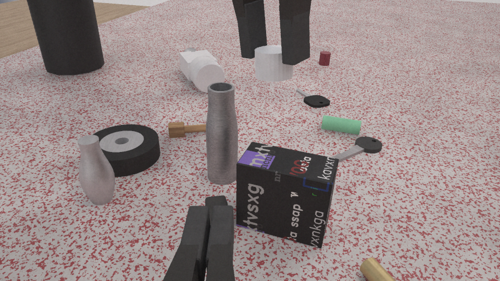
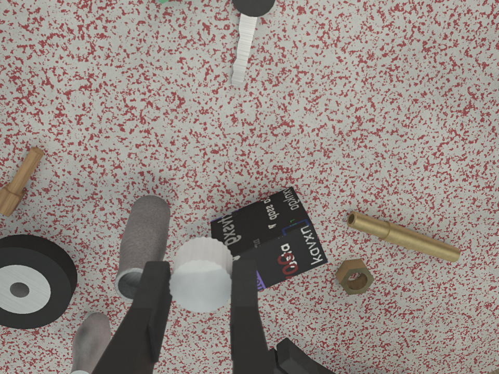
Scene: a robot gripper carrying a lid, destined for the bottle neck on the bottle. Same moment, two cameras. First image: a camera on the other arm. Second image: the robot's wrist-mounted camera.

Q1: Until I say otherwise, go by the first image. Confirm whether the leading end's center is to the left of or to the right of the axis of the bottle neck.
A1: right
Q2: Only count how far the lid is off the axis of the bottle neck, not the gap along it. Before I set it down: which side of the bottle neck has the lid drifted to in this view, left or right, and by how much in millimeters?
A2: Right, 32.5 millimeters
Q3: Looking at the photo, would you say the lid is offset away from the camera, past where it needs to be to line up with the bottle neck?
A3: No
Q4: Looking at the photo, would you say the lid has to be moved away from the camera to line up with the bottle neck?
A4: Yes
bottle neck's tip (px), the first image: (221, 86)
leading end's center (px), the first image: (274, 76)
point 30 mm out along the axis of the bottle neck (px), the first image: (220, 38)
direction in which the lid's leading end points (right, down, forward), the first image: [0.04, 0.89, 0.45]
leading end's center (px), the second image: (204, 262)
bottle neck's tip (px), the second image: (135, 285)
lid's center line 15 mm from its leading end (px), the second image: (201, 285)
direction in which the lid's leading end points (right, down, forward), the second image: [-0.03, -0.38, 0.93]
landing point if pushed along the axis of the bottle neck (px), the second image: (203, 247)
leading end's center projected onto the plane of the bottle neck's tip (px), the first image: (273, 92)
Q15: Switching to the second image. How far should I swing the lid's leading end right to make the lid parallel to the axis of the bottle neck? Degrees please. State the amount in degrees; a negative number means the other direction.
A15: -4.9
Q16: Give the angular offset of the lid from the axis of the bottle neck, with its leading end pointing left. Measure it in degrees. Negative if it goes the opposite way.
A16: -4.9
